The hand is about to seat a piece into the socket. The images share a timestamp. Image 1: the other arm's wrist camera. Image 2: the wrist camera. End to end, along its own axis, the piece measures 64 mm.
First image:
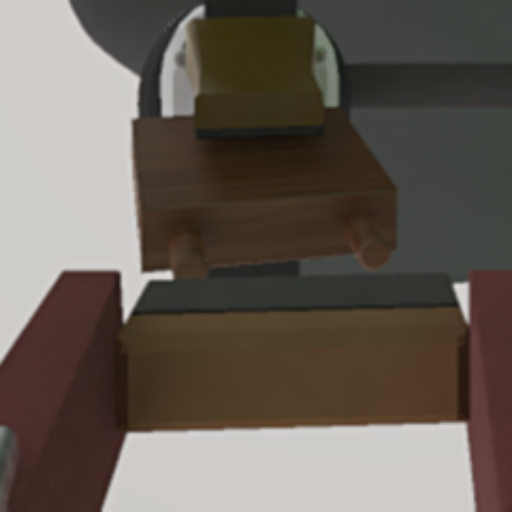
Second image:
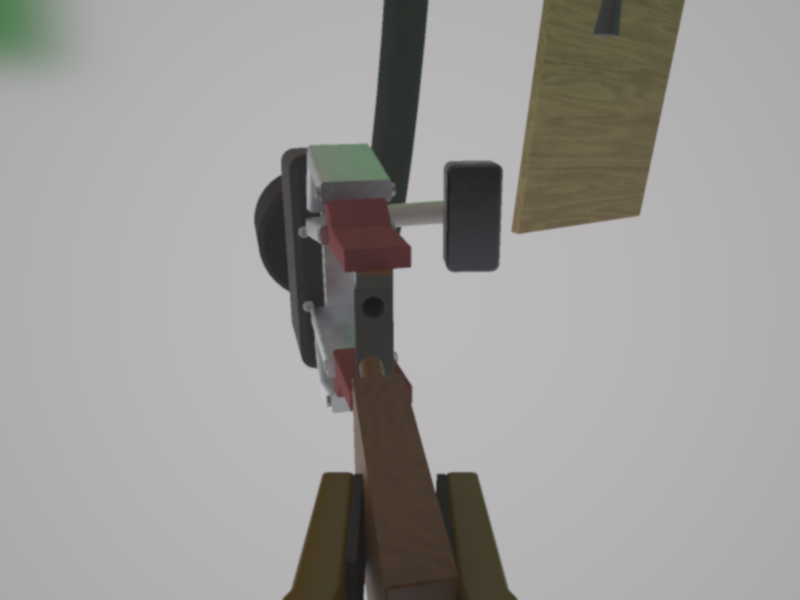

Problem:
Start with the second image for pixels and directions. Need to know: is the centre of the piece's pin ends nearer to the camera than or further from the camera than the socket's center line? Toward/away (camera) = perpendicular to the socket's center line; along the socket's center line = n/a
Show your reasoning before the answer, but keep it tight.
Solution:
The second image: tip at (370, 410), socket at (374, 353)
The first image: tip at (284, 263), socket at (299, 317)
Let g be the gap along the axis, d the offset away from the second image's camera, and s the offset to the right in the second image
s ≈ 0.3 mm
In the second image it looks 14.3 mm out along the axis: 0.42 g + 0.91 d = 14.3
In the first image it looks -3.0 mm across the axis (right is positive): -0.98 d - 0.18 s = -3.0
Solving: g = 27.5 mm, d = 3.0 mm
So: further

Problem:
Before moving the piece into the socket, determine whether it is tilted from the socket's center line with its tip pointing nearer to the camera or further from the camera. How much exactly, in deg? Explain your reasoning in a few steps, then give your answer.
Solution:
Tip at (370, 410)
50 mm back along its center line: (404, 589)
If it were straight, that would be at (359, 554)
The difference has a component of 38.4 px further from the camera
At about 4.36 px/mm, that's 38.4 / 4.36 = 8.8 mm
Its tail end leans asin(8.8 / 50) = 10° that way, so its tip points nearer to the camera
So: 10° nearer

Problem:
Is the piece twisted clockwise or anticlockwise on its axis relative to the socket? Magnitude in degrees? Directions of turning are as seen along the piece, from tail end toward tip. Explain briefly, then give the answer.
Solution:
Across its tip, its midline runs from (360, 411) to (381, 409)
Matched to the socket, that would run from (360, 411) to (381, 409)
So it's rolled about 0°
So: 0°

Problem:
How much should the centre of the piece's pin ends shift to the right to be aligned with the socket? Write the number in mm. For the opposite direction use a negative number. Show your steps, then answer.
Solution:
Tip at (370, 410), socket at (374, 353)
Gap along the axis ≈ 27.3 mm
Pushed straight in, it lands at (374, 363)
Its miss has a component of 1.0 px to the right
Scale that way ≈ 3.39 px/mm
Offset = 1.0 / 3.39 = 0.3 mm
So: -0.3

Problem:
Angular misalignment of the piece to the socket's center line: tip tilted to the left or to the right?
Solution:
left

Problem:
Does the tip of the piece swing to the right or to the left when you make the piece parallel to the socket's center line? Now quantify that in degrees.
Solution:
10° right
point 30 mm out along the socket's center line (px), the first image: (304, 258)
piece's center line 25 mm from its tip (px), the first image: (262, 205)
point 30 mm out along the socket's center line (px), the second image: (370, 405)
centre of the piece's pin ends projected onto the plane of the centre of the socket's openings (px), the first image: (276, 317)
